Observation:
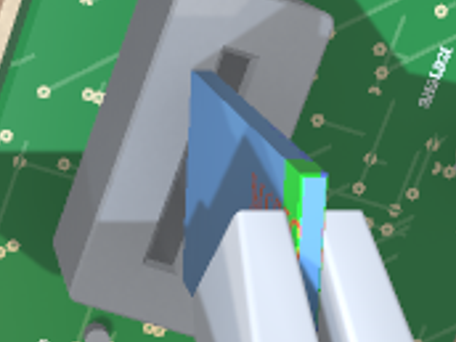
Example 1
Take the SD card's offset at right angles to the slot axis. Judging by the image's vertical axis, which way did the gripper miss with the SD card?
Down

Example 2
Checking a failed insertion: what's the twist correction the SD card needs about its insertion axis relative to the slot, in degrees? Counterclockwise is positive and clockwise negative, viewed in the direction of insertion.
-17°
